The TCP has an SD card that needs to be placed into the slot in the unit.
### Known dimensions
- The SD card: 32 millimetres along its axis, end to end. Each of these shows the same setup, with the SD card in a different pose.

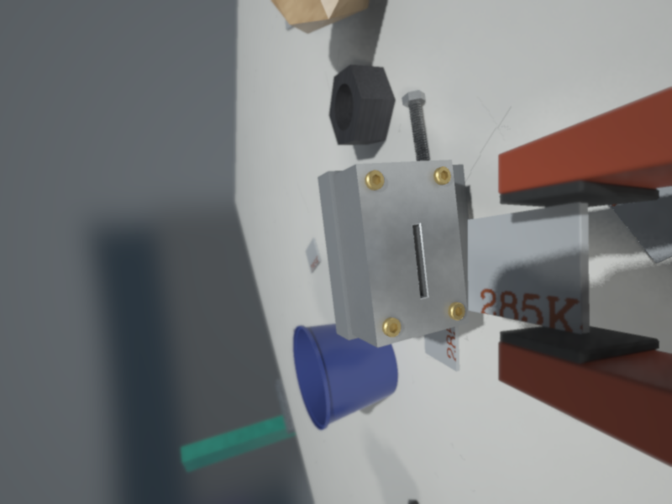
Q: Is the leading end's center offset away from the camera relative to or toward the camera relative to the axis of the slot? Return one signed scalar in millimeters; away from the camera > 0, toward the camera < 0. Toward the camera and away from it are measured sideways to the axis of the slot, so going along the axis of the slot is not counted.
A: -2
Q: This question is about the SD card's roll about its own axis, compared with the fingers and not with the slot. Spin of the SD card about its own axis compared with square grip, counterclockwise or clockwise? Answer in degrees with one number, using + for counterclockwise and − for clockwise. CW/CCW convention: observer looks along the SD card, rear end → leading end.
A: -0.6
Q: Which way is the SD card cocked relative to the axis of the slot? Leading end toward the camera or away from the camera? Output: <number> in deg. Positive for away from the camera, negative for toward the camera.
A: +5.2
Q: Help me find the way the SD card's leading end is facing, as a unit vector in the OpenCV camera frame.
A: [-0.30, 0.02, 0.95]

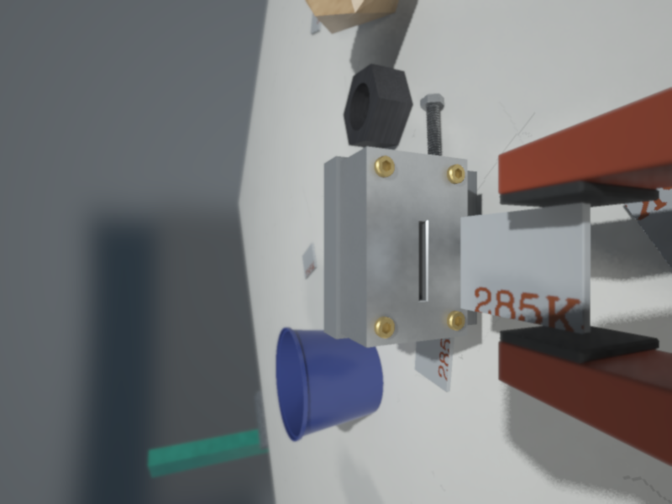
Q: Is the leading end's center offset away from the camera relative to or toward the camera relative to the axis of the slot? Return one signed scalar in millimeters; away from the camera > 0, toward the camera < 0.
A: 0
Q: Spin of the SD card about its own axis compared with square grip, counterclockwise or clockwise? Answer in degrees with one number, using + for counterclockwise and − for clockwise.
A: 0.0
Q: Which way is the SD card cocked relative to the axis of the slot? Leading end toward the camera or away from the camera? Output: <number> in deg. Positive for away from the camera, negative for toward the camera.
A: 0.0
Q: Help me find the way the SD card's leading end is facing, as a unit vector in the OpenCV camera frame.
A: [-0.39, 0.00, 0.92]

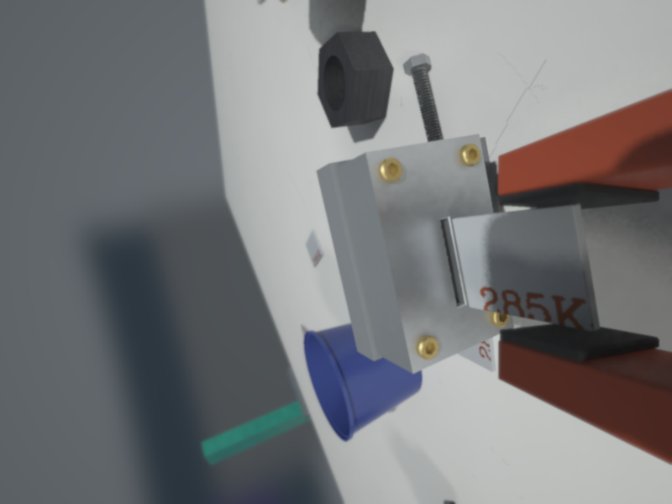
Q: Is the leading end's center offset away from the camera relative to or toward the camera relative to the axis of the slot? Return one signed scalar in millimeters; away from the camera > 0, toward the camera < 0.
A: 0
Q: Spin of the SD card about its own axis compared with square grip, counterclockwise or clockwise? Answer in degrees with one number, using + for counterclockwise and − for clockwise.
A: +14.1
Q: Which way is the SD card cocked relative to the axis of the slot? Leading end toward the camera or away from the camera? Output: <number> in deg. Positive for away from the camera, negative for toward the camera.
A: +0.1
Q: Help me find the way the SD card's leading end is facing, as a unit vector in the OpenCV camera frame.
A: [-0.39, 0.00, 0.92]

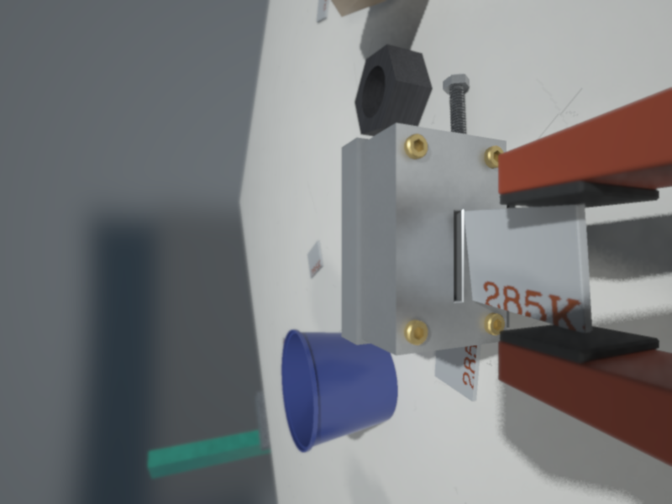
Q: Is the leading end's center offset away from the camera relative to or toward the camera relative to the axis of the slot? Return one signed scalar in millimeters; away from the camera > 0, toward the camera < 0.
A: +2
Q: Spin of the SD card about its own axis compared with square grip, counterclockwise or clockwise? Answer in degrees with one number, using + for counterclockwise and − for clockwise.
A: +9.5
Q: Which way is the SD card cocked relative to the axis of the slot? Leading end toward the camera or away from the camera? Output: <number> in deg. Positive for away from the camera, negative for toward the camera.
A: +5.5
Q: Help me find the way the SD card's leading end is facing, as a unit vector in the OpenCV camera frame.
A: [-0.30, -0.06, 0.95]

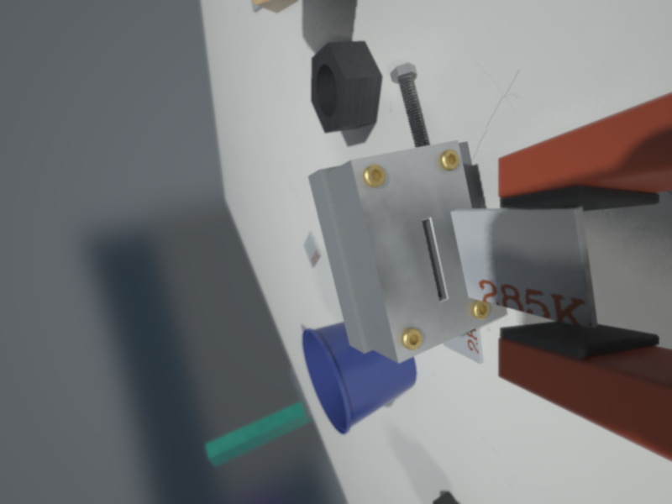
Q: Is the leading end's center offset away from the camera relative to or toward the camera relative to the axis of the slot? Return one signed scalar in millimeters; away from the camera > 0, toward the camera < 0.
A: -1
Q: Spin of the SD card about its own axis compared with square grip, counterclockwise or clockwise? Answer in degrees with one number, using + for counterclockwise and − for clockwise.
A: +19.0
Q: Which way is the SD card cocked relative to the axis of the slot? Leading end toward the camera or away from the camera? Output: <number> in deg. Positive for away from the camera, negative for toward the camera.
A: -1.3
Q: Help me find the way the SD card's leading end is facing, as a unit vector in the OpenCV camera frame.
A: [-0.41, -0.08, 0.91]
